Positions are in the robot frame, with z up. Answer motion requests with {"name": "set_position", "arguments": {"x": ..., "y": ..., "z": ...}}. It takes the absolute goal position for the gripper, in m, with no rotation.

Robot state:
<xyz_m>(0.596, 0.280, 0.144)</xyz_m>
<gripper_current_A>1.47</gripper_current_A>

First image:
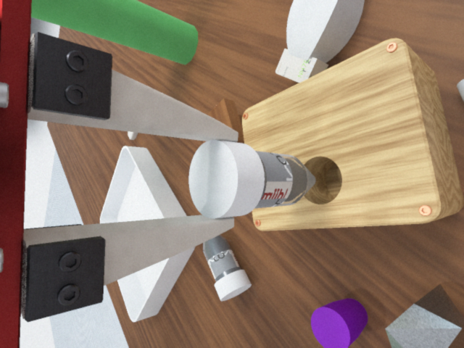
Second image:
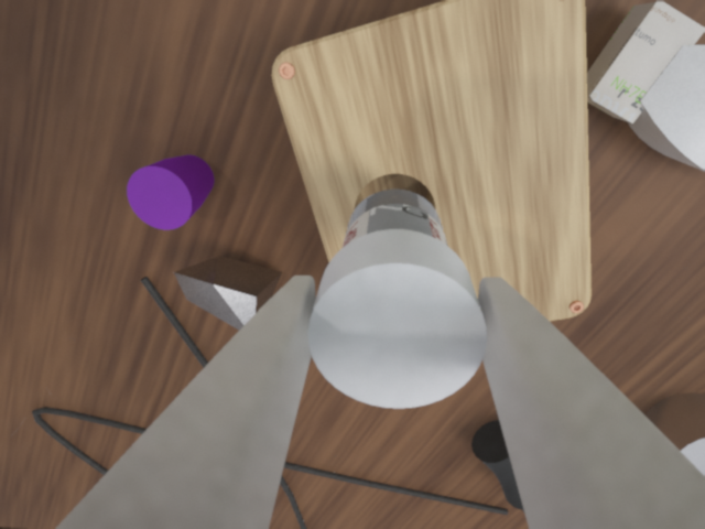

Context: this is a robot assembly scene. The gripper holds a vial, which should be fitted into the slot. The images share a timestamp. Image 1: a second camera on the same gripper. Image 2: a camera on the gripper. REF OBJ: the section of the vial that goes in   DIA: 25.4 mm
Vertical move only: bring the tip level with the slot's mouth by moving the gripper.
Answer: {"name": "set_position", "arguments": {"x": 0.596, "y": 0.280, "z": 0.141}}
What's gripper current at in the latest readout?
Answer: 1.47 A
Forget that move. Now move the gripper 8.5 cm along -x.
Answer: {"name": "set_position", "arguments": {"x": 0.511, "y": 0.280, "z": 0.144}}
